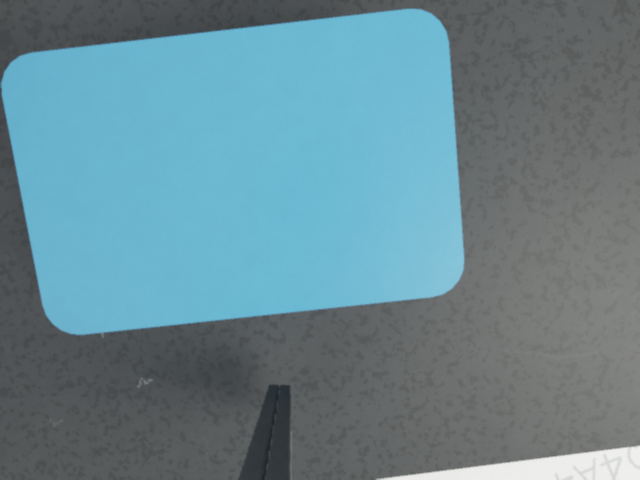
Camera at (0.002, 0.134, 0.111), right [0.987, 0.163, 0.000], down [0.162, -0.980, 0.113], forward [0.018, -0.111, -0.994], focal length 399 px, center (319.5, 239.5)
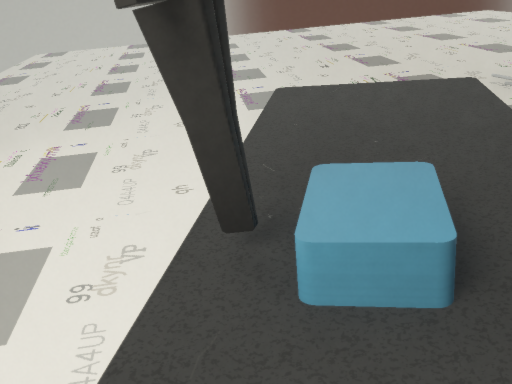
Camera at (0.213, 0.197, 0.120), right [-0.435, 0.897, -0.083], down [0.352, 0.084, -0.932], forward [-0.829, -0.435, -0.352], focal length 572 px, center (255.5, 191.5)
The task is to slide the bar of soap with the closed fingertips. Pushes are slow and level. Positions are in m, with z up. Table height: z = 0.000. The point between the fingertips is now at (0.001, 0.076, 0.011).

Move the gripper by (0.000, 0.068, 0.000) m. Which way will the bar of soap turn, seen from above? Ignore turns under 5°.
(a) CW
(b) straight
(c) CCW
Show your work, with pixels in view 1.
The push goes from (280, 408) to (323, 153).
In view 1, it goes mostly up.
The center of mass is at (249, 181).
The push's line passes right of the center of mass.
Pushing up, right of the center of mass, turns it counterclockwise.
Answer: c

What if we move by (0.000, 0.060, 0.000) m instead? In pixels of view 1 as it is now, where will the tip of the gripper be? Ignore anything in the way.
(316, 185)

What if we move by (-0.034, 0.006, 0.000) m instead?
(156, 365)

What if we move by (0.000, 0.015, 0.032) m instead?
(276, 422)
